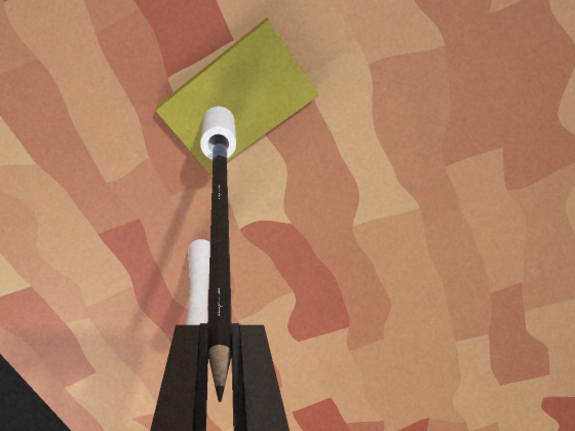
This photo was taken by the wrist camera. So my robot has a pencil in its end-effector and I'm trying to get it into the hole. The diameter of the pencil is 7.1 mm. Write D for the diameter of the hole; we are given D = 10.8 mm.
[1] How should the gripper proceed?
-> It's lined up and straight, so slide it straight in.
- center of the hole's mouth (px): [218, 144]
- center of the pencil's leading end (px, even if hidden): [219, 149]
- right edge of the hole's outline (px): [229, 144]
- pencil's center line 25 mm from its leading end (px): [219, 170]
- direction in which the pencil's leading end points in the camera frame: [0.00, -0.52, 0.86]
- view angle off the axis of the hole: 22°
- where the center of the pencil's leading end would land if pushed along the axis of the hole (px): [219, 143]
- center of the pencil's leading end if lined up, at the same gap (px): [218, 150]
